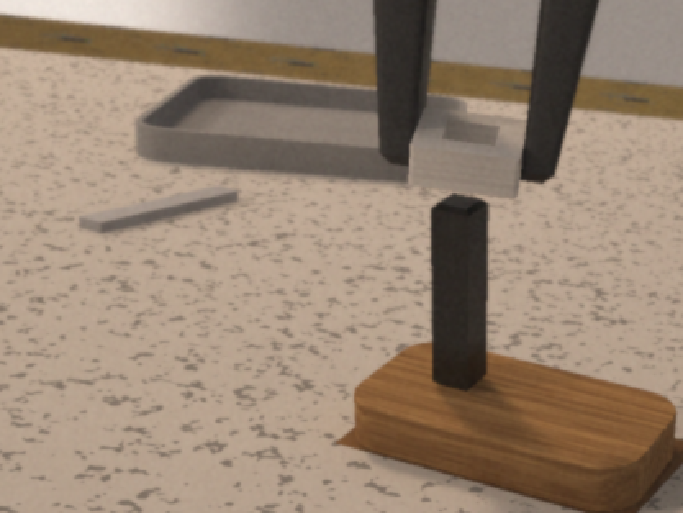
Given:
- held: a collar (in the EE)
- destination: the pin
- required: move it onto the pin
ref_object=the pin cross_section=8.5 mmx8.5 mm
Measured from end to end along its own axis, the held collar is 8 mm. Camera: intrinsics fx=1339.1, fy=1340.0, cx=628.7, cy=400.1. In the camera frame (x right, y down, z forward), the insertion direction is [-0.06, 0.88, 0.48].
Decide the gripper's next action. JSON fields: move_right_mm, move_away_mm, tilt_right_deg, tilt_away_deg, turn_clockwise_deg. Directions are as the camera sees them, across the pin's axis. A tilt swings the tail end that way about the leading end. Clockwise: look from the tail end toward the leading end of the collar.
{"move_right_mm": -1.7, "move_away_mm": 3.9, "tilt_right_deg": -4, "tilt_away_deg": 4, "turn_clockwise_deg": 22}
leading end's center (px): x=468, y=171
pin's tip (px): x=459, y=200
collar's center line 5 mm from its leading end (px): x=470, y=147
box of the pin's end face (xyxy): [437, 193, 481, 208]
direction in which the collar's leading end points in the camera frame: [-0.14, 0.84, 0.53]
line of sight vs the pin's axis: 69.5°
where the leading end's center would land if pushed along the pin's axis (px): x=468, y=207
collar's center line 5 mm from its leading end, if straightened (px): x=468, y=147
